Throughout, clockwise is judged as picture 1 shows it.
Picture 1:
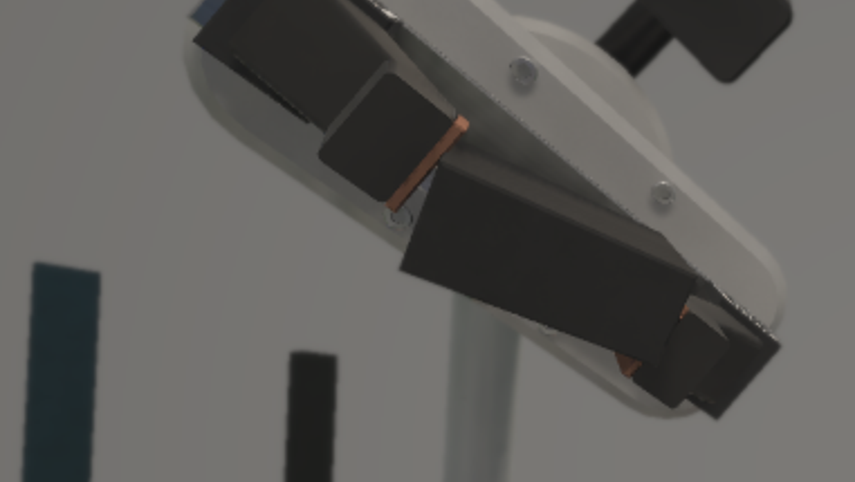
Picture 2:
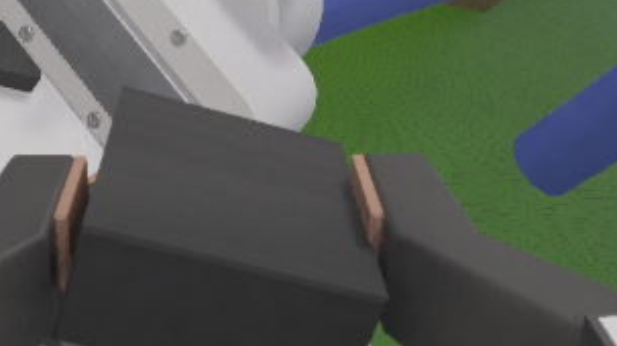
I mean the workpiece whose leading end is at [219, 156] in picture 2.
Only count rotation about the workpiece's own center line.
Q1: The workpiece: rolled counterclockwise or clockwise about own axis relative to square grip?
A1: counterclockwise
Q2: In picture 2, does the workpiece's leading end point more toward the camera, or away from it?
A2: away
